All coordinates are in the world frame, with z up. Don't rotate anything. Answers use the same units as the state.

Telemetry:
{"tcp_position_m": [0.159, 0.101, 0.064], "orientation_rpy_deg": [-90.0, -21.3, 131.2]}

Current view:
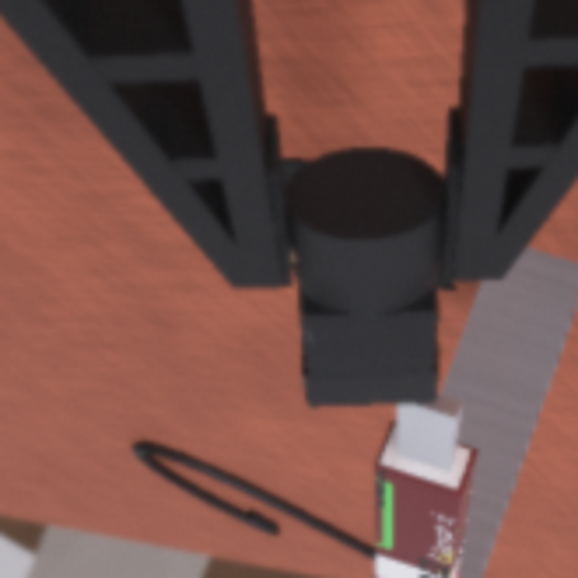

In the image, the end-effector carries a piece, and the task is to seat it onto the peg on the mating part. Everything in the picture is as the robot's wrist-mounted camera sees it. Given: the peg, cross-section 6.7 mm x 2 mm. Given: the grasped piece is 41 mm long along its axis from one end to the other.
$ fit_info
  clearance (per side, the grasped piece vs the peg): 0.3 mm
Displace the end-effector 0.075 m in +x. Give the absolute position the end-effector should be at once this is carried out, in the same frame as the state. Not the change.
[0.234, 0.101, 0.064]
